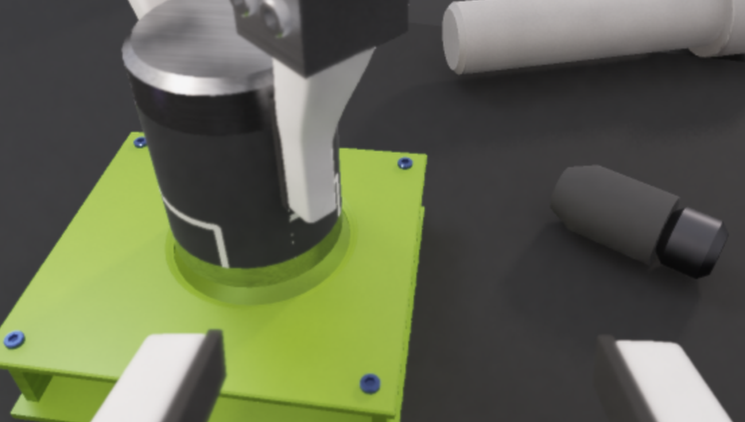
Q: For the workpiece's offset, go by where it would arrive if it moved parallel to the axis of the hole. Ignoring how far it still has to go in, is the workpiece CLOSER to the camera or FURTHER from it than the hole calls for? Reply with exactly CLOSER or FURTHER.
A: CLOSER
